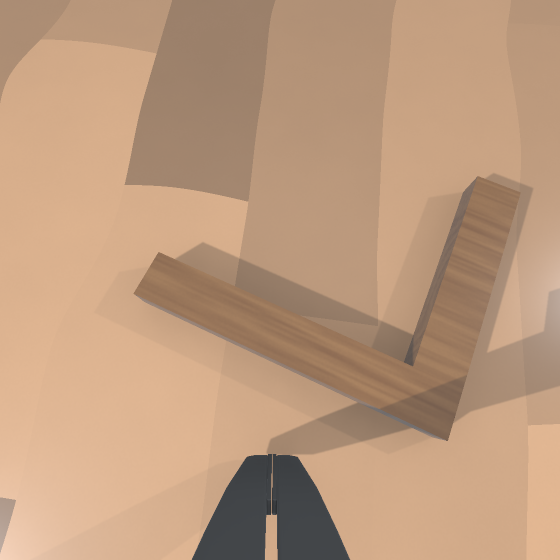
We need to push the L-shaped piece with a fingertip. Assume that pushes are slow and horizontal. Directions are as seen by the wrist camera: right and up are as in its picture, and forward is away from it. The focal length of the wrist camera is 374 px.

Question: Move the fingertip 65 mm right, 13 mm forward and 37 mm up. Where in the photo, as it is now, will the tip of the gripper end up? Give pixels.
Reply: (451, 341)

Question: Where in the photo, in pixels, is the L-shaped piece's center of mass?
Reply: (365, 314)

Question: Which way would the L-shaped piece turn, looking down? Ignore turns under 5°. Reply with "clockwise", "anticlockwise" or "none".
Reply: anticlockwise
